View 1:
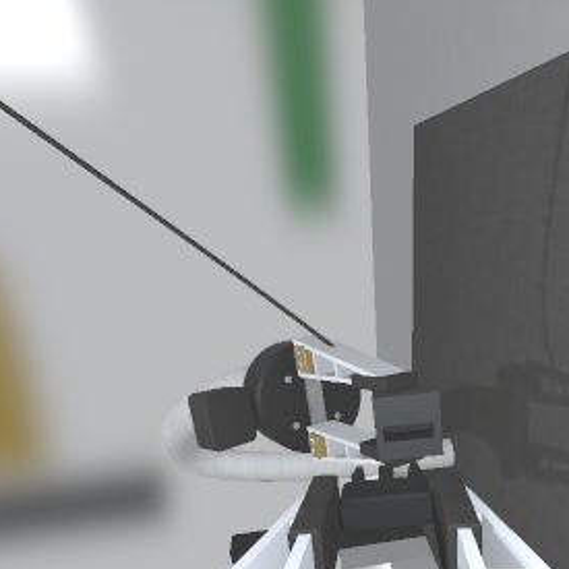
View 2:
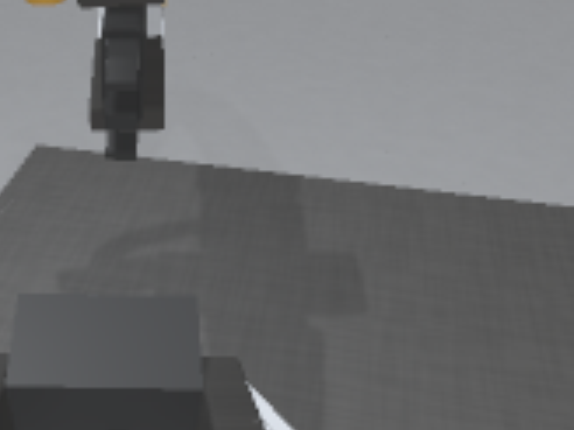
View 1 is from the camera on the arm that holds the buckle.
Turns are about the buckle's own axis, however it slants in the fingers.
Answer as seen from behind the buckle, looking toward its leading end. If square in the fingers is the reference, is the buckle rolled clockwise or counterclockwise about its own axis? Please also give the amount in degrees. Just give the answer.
3° counterclockwise
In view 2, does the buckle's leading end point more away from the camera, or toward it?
toward
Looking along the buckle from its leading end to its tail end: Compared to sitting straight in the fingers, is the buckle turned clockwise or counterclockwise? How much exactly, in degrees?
3° clockwise
